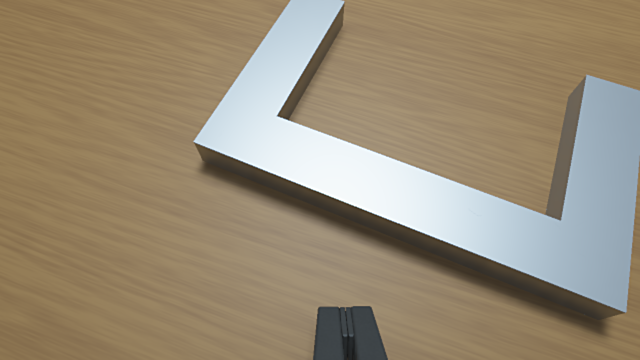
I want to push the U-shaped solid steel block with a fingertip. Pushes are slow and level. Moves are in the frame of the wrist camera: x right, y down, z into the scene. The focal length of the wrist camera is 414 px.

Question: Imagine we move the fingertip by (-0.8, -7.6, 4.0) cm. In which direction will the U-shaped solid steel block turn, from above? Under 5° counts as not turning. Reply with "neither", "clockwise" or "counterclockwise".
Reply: clockwise

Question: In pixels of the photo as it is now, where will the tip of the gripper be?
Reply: (320, 115)

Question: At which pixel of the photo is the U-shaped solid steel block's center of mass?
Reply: (414, 151)

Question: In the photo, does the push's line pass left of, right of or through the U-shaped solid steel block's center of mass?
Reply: Left of it
